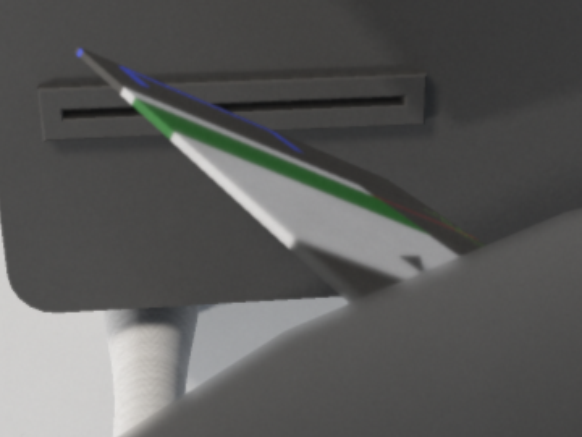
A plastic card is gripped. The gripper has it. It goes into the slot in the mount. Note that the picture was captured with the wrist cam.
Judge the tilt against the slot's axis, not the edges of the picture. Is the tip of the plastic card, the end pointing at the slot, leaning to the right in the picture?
No
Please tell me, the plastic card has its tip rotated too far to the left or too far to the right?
Too far to the left.
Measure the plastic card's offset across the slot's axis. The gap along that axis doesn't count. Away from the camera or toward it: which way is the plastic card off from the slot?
toward
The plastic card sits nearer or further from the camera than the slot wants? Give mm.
Nearer, 2.9 mm.
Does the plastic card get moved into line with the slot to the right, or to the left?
left
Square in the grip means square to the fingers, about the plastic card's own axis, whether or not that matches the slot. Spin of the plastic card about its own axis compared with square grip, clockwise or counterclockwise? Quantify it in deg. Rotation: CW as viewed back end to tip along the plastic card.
29° clockwise
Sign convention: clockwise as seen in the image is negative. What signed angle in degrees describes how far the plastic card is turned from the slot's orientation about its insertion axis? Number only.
-29
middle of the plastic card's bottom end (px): (243, 120)
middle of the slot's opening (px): (236, 108)
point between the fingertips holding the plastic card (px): (513, 294)
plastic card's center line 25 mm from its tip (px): (315, 173)
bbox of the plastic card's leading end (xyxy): [83, 50, 380, 181]
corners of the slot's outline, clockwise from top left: (68, 110), (400, 96), (399, 105), (69, 119)
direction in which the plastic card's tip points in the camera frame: [-0.41, -0.38, 0.83]
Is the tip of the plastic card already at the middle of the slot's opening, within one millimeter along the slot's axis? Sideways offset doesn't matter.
no
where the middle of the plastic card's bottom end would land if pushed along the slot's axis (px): (236, 90)
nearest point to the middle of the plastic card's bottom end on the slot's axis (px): (243, 140)
